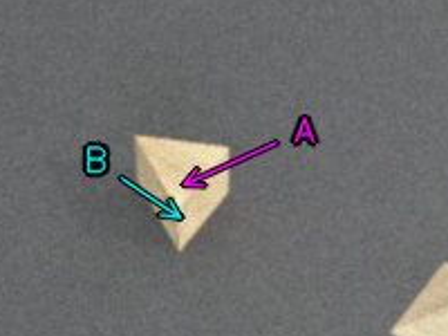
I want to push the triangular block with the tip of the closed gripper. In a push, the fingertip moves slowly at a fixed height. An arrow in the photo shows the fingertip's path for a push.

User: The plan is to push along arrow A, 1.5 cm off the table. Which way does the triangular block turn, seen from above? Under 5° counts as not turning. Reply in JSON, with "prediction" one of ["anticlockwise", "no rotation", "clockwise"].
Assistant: {"prediction": "clockwise"}
